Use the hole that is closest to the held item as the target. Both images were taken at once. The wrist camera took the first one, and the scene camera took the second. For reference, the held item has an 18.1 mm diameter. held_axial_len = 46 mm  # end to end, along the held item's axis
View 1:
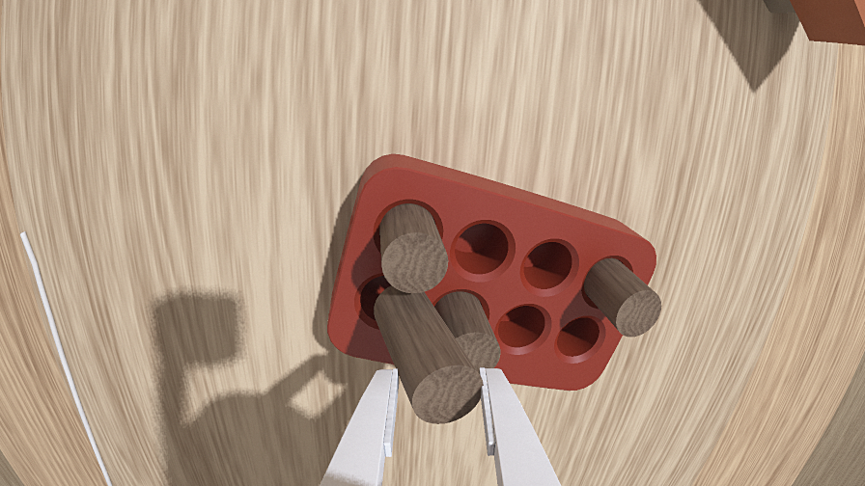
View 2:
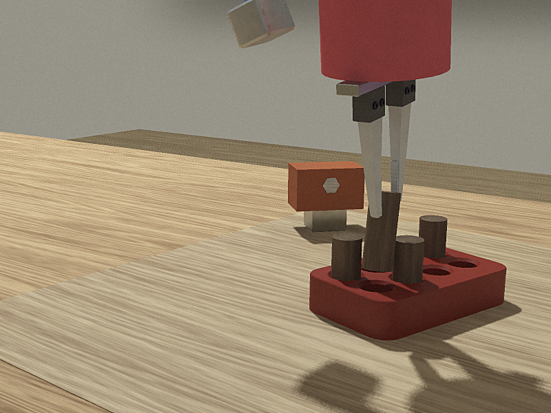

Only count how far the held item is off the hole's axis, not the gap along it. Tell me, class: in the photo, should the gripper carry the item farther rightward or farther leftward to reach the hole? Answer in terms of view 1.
It should carry it farther leftward.

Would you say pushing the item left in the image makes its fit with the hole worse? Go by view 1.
No

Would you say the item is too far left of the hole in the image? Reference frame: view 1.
No

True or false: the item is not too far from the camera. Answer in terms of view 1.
True

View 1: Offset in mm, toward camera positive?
2.2 mm

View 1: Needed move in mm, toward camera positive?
-2.2 mm

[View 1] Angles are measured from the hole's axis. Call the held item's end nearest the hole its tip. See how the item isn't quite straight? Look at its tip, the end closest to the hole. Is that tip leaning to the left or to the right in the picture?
Left

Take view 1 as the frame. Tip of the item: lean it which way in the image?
Right
